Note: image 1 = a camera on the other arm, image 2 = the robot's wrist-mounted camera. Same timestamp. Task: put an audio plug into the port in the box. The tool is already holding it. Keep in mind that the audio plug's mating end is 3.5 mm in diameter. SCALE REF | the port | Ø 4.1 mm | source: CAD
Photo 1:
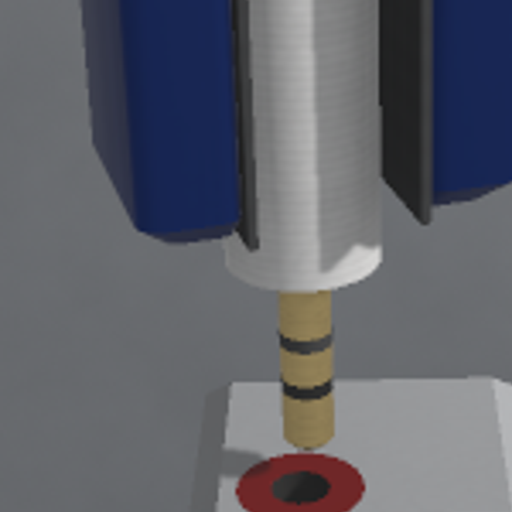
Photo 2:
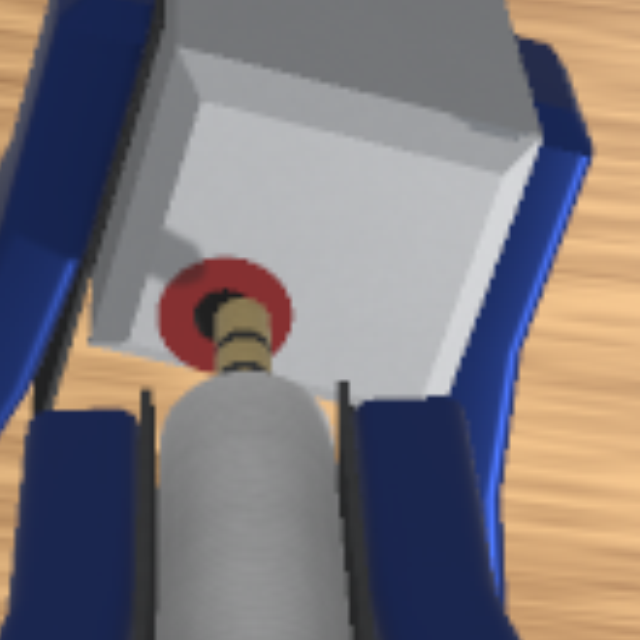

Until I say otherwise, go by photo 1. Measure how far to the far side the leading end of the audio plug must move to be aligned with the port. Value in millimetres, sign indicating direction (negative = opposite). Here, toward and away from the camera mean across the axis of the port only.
-1.7
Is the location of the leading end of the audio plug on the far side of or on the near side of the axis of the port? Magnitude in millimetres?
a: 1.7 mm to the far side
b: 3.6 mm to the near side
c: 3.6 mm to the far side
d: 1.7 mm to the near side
a
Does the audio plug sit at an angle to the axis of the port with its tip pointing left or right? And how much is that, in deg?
0.0°
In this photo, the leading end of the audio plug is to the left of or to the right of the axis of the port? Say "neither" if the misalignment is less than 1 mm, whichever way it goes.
neither
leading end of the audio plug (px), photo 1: (309, 440)
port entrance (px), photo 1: (300, 488)
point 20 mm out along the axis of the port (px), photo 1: (291, 221)
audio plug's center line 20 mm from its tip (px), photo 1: (300, 171)
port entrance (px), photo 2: (224, 316)
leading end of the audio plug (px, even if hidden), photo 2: (242, 318)
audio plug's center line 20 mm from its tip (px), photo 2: (248, 507)
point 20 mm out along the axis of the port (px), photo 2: (229, 501)
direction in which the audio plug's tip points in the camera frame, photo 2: [-0.01, -0.42, 0.91]
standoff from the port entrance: 2.7 mm
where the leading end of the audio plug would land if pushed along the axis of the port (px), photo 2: (241, 295)
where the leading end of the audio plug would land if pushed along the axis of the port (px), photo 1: (310, 473)
